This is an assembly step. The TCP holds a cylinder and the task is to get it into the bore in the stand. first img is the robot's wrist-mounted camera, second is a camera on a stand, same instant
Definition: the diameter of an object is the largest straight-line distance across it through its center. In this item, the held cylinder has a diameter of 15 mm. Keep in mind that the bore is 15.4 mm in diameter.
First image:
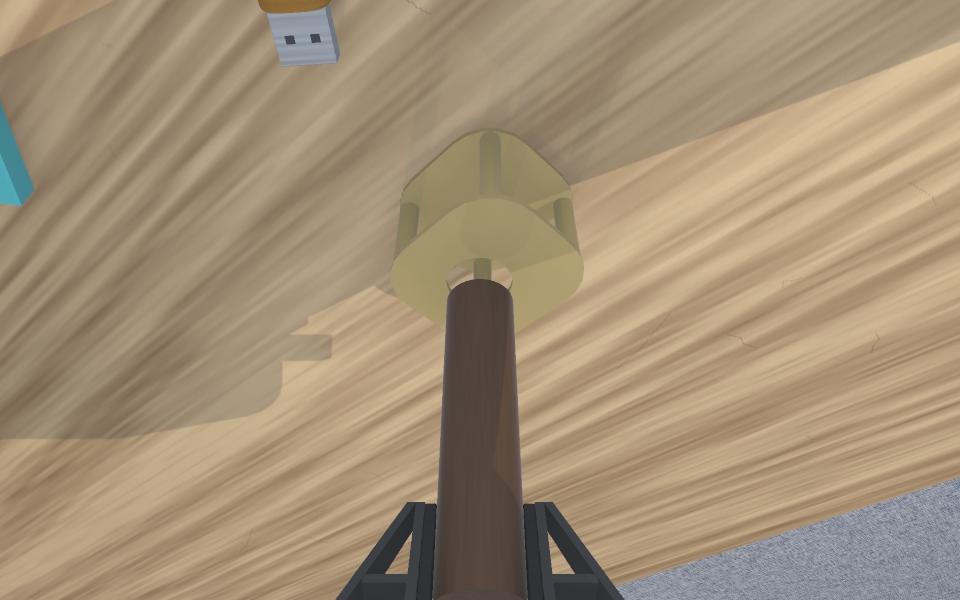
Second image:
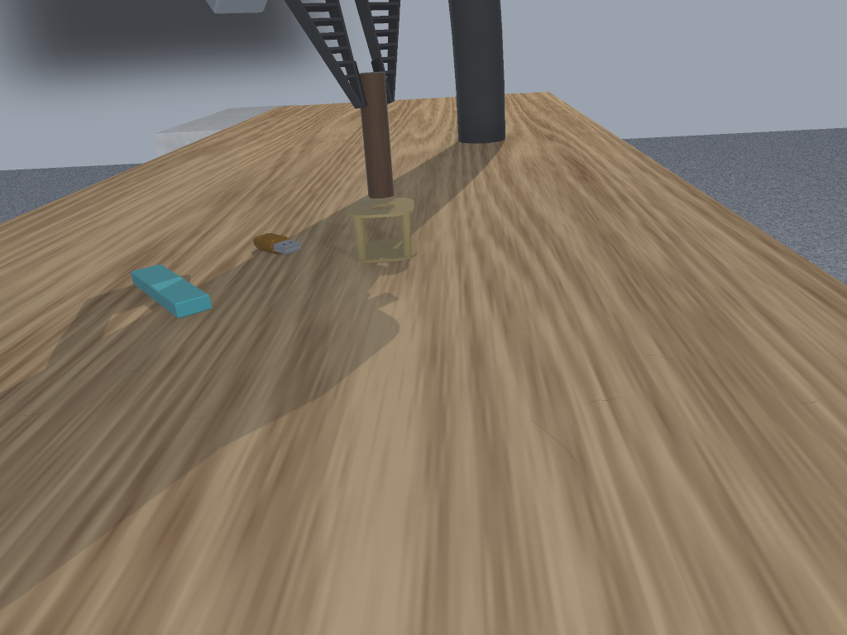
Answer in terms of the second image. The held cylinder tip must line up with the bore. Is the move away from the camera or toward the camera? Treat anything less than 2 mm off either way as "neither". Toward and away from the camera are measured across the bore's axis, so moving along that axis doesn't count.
neither
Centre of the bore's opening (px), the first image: (479, 282)
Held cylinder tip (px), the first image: (479, 303)
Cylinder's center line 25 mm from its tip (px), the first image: (479, 391)
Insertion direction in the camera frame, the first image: [0.00, -0.70, 0.71]
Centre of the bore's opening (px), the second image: (382, 207)
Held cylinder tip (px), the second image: (381, 195)
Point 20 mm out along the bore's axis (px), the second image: (379, 172)
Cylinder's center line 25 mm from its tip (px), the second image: (377, 151)
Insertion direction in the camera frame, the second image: [0.06, 0.92, 0.39]
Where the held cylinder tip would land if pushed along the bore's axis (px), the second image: (382, 207)
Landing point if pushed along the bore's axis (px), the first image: (479, 282)
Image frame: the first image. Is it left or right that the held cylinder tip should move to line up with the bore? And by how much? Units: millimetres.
0 mm
